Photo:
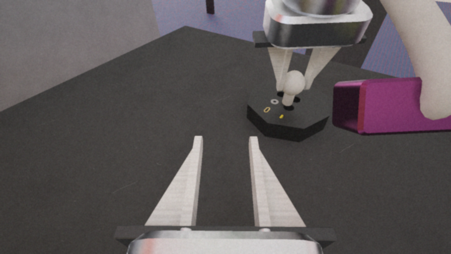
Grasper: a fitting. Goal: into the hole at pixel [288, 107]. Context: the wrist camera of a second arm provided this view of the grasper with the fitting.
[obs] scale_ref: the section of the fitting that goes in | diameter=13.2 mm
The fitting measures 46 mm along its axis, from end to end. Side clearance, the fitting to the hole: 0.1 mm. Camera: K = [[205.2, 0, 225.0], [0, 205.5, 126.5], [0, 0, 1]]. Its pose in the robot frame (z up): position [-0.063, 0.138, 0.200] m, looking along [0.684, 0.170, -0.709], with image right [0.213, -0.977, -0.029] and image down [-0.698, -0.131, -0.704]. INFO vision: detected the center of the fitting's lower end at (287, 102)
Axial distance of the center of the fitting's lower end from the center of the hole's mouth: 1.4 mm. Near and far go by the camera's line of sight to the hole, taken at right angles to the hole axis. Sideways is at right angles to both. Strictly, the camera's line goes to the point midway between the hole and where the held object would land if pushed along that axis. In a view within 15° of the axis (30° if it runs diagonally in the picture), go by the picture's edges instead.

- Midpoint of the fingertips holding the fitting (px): (291, 88)
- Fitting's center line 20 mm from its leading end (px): (290, 91)
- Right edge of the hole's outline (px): (294, 108)
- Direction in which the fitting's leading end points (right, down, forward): [0.02, 0.62, 0.79]
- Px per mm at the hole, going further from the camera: 0.5
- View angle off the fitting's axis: 46.8°
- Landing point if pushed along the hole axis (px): (286, 103)
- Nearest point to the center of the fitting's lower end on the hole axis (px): (289, 106)
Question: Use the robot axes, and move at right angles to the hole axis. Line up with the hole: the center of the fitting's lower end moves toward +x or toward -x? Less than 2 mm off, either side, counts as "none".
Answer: -x
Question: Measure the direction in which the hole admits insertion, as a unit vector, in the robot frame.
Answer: [0.00, 0.00, -1.00]
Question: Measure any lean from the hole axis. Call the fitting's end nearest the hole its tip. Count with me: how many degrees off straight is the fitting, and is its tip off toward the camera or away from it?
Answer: 6.2 degrees, away from the camera.
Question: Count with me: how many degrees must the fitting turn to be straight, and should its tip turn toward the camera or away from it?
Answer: 6.2 degrees, toward the camera.
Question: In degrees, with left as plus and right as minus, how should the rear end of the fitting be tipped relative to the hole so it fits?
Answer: +2.5°
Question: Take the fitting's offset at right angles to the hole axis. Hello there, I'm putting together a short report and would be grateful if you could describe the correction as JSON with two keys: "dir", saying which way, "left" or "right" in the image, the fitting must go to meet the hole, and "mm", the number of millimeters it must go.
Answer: {"dir": "right", "mm": 3.6}
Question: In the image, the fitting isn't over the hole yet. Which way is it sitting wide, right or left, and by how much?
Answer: Left, 3.6 mm
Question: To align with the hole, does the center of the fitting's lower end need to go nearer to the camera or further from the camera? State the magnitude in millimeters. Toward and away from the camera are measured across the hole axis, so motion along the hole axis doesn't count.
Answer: 7.6 mm nearer
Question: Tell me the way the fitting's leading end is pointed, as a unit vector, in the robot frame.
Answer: [0.11, 0.03, -0.99]
